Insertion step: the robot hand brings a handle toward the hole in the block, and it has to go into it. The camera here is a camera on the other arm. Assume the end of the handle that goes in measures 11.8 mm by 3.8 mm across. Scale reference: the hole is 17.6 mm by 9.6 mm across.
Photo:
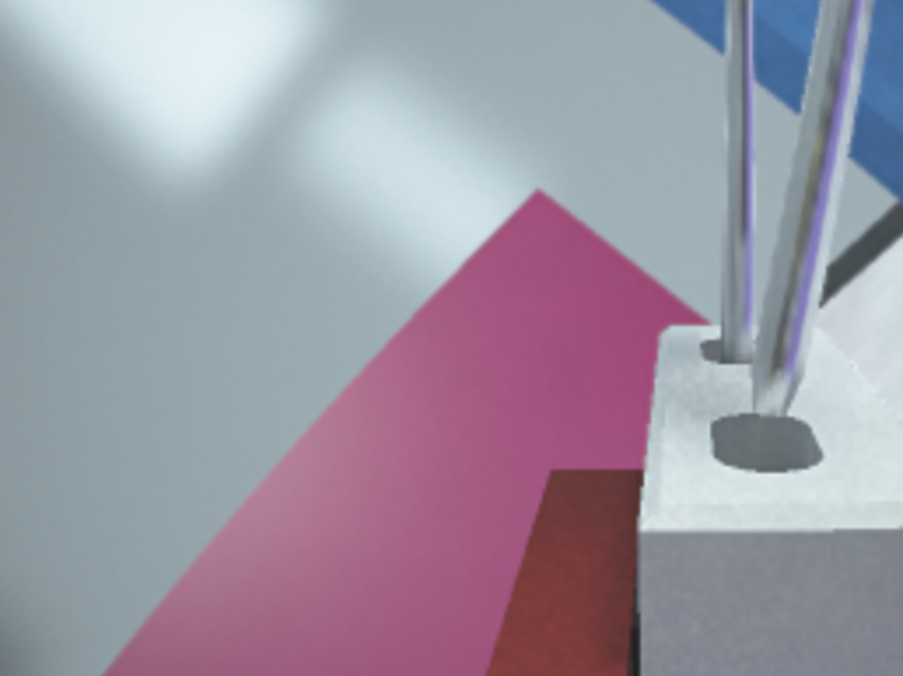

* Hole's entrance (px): [764, 439]
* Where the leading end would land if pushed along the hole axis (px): [769, 445]
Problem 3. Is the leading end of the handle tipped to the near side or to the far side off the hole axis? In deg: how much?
Near side, 12°
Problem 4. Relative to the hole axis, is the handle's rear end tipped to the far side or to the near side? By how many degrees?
Far side, 12°
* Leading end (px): [770, 413]
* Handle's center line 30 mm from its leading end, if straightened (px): [774, 64]
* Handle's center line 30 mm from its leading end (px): [834, 86]
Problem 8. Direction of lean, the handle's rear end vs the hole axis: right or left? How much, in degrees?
Right, 10°
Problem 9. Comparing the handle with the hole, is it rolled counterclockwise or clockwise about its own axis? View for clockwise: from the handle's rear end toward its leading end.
Clockwise
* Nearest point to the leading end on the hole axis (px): [765, 408]
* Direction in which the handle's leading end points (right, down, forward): [-0.20, 0.98, 0.03]
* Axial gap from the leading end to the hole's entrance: 2.9 mm
